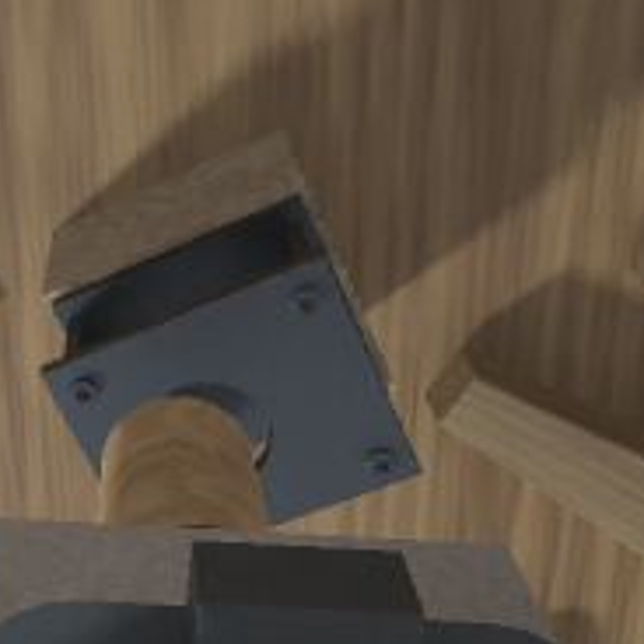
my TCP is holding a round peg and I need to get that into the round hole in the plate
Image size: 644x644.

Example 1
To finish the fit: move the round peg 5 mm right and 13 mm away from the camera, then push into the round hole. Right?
Not yet. Swing the round peg's tail end 6° away from the camera, pivoting on its tip. Then make that move, and slide it straight in.

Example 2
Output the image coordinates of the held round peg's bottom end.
x=177, y=465

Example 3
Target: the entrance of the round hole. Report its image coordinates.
x=206, y=439

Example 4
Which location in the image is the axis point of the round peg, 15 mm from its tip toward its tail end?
x=181, y=519

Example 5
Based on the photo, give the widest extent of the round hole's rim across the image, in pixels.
131 px

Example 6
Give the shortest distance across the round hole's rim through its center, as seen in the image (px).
111 px

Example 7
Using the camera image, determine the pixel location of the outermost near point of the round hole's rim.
x=201, y=382

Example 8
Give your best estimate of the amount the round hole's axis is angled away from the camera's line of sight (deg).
32°

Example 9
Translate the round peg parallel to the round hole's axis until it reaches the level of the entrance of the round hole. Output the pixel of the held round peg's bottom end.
x=171, y=373

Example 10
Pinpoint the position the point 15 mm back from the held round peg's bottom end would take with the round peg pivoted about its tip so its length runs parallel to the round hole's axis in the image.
x=181, y=529
